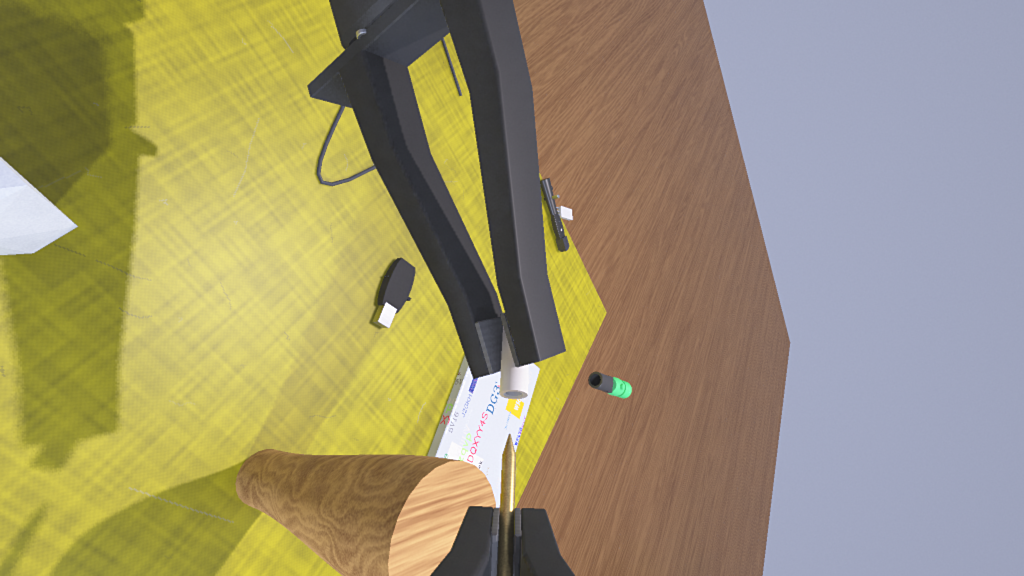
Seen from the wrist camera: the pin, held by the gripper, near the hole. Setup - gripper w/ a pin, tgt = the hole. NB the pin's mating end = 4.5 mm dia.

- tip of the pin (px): (509, 433)
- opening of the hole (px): (513, 394)
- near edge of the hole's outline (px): (513, 391)
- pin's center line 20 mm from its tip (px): (507, 501)
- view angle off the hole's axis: 71°
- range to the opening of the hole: 16.4 cm
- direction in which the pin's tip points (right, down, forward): [0.03, -0.87, 0.49]
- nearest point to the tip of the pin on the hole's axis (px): (512, 428)
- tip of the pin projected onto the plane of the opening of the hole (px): (511, 401)
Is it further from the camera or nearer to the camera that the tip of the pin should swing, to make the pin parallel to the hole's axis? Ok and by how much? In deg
2° further
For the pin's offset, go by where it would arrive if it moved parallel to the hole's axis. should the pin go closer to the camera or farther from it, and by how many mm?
closer to the camera, 6.5 mm
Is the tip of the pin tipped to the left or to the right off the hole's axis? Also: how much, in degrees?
0°
